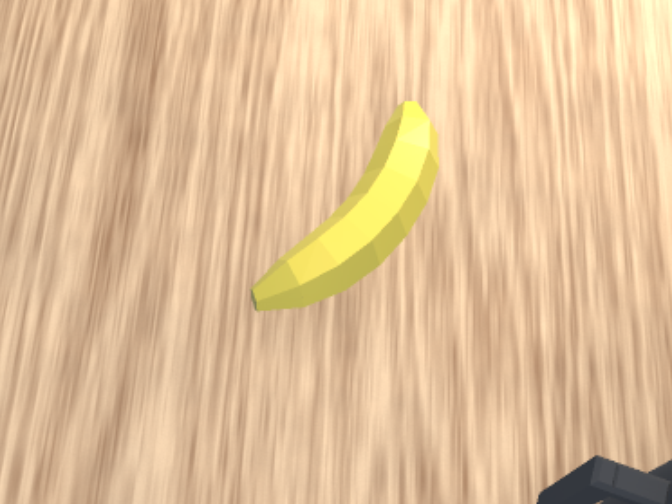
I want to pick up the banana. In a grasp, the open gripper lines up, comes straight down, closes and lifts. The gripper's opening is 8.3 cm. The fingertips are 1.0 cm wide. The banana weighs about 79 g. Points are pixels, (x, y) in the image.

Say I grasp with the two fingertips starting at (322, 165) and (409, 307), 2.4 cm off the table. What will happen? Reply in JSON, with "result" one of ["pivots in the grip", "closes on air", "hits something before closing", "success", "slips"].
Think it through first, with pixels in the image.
Way in: clear.
The fingers overlap it by 0.6 cm from their tips.
They meet a corner or a slope.
That's too steep for friction to hold.
Answer: {"result": "slips"}
